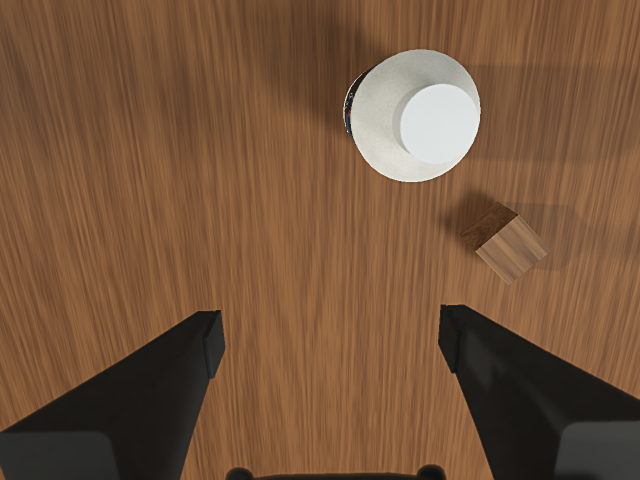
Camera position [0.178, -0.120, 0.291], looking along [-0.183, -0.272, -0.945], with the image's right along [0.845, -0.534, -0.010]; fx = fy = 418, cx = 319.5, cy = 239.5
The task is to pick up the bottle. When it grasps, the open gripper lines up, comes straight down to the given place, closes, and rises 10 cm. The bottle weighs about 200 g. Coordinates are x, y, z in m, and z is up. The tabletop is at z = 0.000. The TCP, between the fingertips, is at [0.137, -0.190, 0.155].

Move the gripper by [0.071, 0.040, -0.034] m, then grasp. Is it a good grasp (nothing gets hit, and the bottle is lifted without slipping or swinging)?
Yes.
